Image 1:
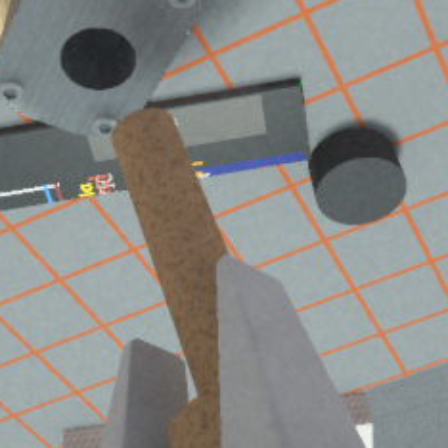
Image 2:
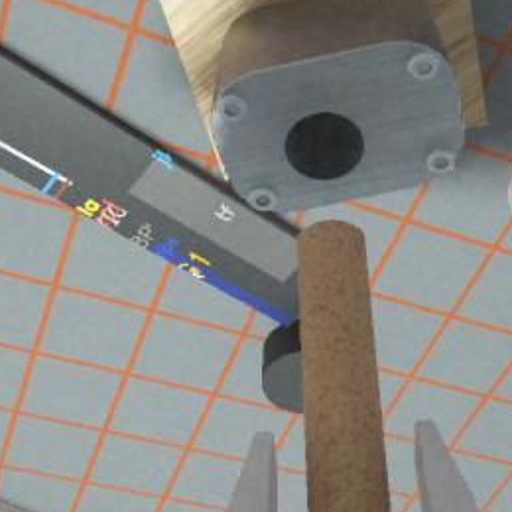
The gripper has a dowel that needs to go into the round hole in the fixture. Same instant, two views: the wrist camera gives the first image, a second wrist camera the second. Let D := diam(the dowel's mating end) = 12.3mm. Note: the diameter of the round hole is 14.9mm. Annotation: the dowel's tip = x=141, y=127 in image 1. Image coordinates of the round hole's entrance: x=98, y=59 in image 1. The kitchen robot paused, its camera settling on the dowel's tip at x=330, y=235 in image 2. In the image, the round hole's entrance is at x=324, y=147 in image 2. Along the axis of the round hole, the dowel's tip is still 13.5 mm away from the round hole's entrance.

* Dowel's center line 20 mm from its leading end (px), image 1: x=174, y=215
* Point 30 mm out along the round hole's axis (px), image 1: x=89, y=162
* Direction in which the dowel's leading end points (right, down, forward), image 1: [-0.34, -0.69, 0.64]
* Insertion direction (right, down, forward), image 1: [-0.06, -0.56, 0.83]
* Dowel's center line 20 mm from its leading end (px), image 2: x=337, y=338
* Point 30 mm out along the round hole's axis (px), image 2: x=331, y=248
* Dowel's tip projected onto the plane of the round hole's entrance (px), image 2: x=327, y=192
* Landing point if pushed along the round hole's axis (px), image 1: x=141, y=84
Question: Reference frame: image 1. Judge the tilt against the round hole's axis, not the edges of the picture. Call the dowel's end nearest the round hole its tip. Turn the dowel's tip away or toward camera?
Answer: away
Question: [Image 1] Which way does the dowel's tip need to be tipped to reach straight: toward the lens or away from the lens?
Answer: Away from the lens, by 11.4°.
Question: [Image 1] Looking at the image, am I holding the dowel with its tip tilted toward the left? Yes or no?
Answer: Yes
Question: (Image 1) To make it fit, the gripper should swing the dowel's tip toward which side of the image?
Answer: Right
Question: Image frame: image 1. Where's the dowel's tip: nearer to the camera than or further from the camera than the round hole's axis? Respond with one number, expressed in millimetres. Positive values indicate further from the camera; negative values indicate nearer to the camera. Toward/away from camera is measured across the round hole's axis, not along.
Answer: 5.6
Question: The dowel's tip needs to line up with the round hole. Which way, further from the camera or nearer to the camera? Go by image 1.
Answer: Nearer
